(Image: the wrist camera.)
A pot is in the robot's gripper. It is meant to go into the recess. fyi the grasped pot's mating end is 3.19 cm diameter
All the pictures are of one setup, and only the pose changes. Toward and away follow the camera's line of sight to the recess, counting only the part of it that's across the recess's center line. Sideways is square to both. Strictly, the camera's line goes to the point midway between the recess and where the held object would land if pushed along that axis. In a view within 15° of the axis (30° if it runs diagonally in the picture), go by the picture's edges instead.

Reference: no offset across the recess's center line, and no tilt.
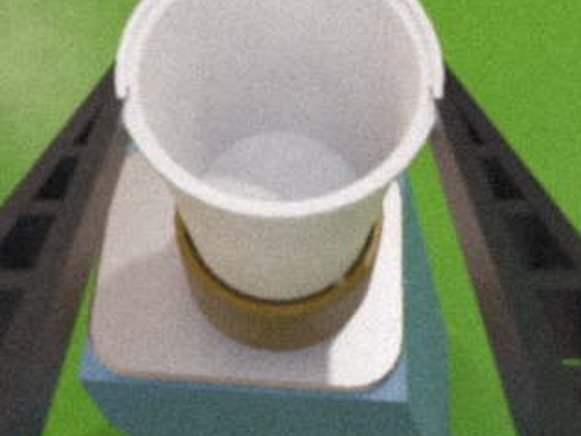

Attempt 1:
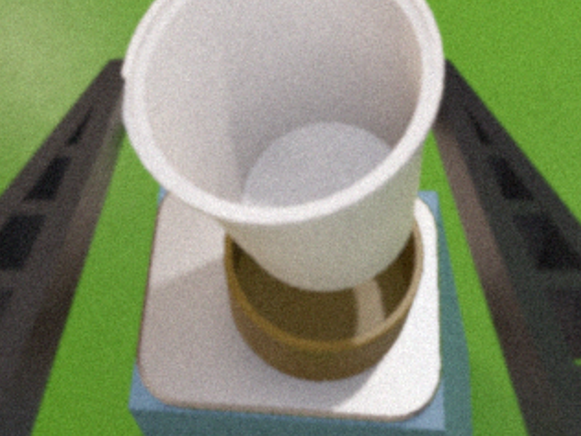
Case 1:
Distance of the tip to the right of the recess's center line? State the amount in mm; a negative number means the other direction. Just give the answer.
-0.5

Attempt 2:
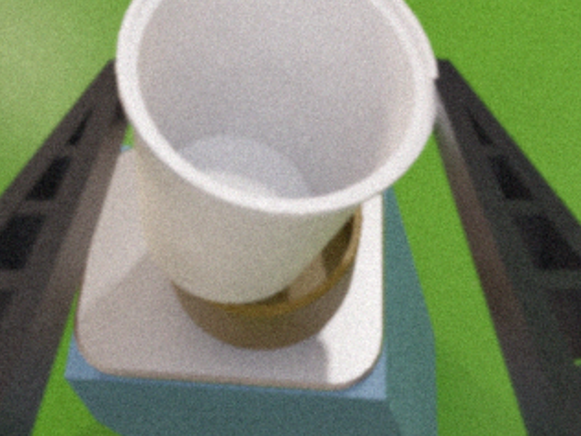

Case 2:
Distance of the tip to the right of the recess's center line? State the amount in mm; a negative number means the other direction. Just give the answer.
-5.3

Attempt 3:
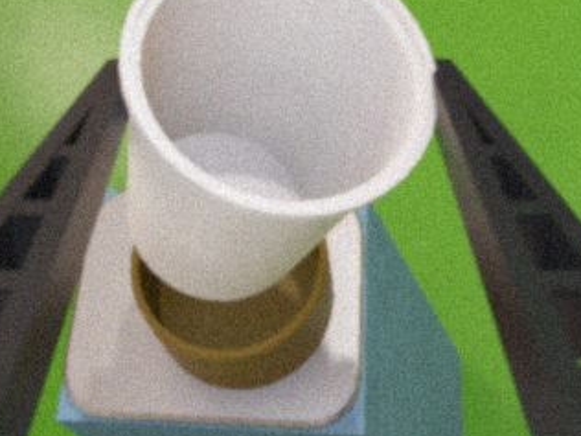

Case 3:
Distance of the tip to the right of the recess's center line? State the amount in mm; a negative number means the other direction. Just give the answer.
1.3

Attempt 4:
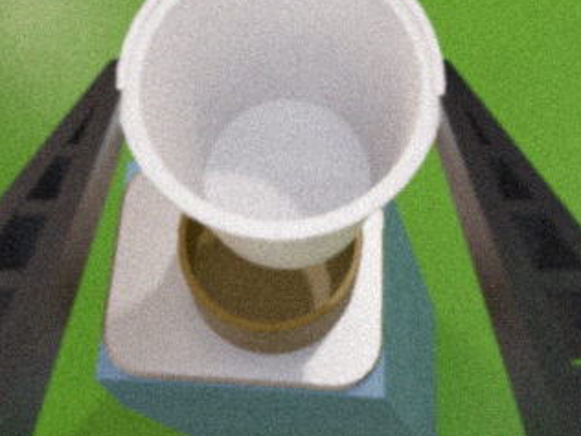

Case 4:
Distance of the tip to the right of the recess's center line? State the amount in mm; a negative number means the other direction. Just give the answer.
3.6

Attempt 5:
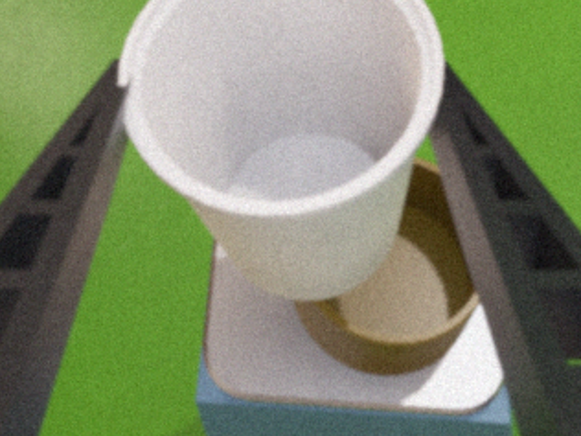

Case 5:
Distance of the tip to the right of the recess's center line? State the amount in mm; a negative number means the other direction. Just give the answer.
-16.1

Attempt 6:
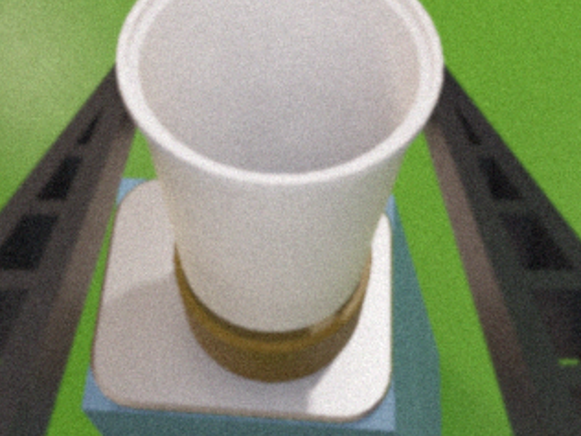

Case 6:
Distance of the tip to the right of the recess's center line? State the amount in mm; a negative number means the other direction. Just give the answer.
0.0

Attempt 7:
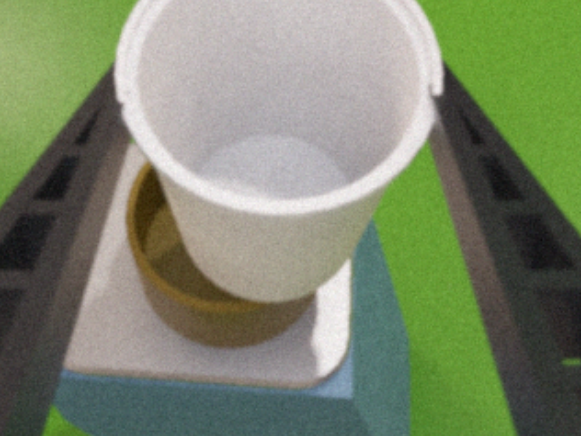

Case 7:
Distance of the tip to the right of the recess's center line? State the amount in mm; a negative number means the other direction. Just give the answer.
7.6
